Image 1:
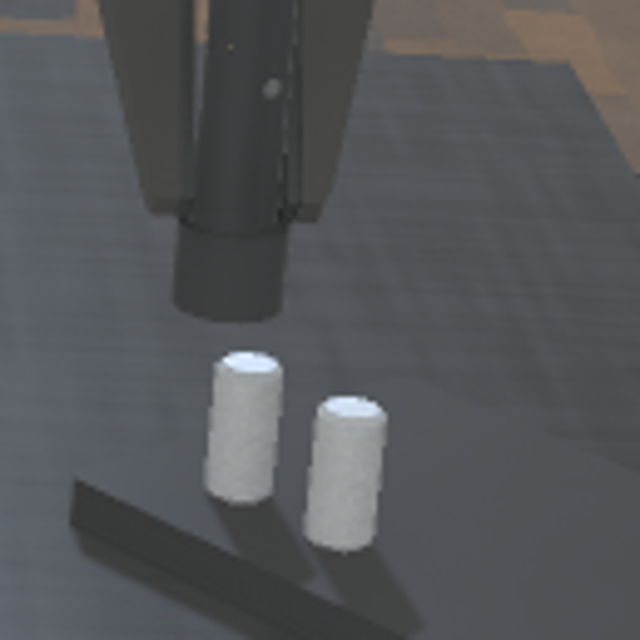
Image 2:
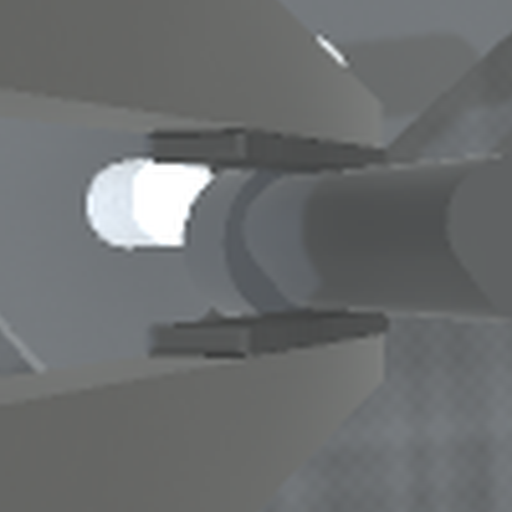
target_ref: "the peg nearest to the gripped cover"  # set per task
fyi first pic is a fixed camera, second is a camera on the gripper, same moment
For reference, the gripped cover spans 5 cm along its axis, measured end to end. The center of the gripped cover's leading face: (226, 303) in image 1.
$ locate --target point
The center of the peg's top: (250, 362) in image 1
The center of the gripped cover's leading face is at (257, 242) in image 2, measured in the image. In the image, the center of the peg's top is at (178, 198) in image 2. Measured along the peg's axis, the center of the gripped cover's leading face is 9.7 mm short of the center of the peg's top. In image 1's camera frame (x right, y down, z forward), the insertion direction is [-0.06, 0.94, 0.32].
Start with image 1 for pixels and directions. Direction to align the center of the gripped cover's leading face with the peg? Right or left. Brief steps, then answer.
Leading end at (226, 303), peg at (250, 362)
Gap along the axis ≈ 9.7 mm
Pushed straight on, it lands at (220, 373)
Its miss has a component of 29.1 px left
Scale that way ≈ 7.66 px/mm
Offset = 29.1 / 7.66 = 3.8 mm
Answer: Right

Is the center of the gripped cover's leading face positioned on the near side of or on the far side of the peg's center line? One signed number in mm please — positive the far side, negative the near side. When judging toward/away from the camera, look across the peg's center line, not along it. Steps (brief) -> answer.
Image 1: leading end at (226, 303), peg at (250, 362)
Image 2: leading end at (257, 242), peg at (178, 198)
Let g be the gap along the axis, d the offset away from image 1's camera, and s the offset to the right in image 1
s ≈ -3.8 mm
In image 1 it looks 7.3 mm out along the axis: 0.93 g + 0.36 d = 7.3
In image 2 it looks 6.7 mm out along the axis: 0.31 g - 0.92 d + 0.23 s = 6.7
Solving: g = 9.8 mm, d = -4.9 mm
Answer: -4.9
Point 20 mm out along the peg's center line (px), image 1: (264, 219)
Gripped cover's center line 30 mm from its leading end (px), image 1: (246, 84)
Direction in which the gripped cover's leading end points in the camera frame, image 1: [-0.05, 0.94, 0.33]
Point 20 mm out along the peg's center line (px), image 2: (249, 190)
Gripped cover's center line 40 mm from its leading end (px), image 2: (453, 240)
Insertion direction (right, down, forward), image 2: [-0.52, 0.00, 0.85]
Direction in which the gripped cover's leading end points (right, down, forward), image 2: [-0.52, -0.01, 0.85]
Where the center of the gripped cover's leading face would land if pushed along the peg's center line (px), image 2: (222, 244)

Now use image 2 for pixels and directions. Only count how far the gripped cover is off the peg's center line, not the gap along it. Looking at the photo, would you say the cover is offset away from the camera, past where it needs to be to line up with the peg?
Yes

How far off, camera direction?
4.1 mm too far from the camera.
